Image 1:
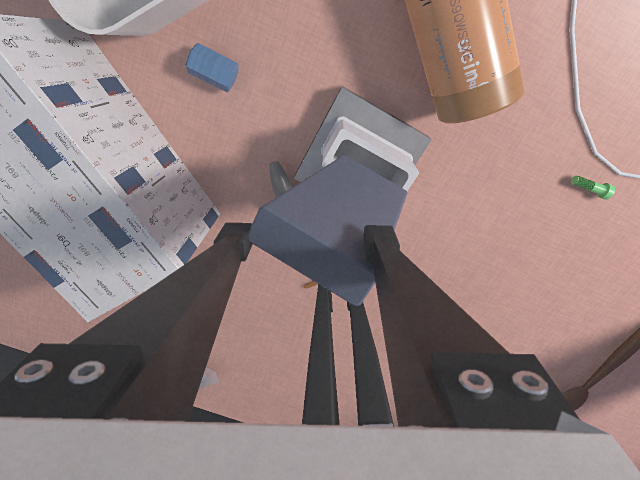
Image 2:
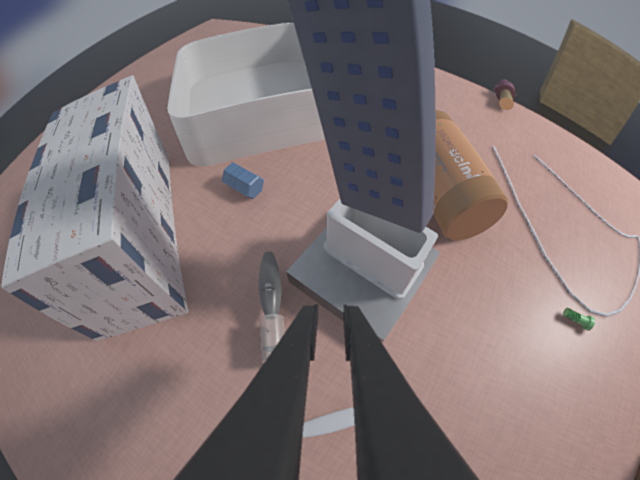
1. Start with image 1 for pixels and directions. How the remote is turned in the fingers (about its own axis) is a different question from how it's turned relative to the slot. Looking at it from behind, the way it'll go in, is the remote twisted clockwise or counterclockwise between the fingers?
clockwise
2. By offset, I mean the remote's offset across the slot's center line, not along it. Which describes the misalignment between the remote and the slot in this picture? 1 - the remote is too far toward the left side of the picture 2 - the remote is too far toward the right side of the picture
1
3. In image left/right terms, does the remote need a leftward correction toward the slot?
No
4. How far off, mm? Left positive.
2.6 mm
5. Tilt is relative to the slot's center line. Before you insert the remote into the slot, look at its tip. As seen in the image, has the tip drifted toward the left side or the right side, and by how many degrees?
The right side, 11 degrees
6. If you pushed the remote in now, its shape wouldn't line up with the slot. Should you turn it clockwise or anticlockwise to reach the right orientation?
Turn it clockwise.
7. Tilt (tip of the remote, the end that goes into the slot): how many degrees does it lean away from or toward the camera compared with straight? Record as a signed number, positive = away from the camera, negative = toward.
9°
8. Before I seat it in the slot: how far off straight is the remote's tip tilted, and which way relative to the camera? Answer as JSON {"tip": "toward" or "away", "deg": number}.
{"tip": "away", "deg": 9}
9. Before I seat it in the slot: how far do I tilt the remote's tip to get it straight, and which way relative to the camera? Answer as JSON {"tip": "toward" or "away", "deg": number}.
{"tip": "toward", "deg": 9}
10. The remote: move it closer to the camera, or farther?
Closer
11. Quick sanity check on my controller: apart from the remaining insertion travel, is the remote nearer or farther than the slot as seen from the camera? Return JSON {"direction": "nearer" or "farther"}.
{"direction": "farther"}
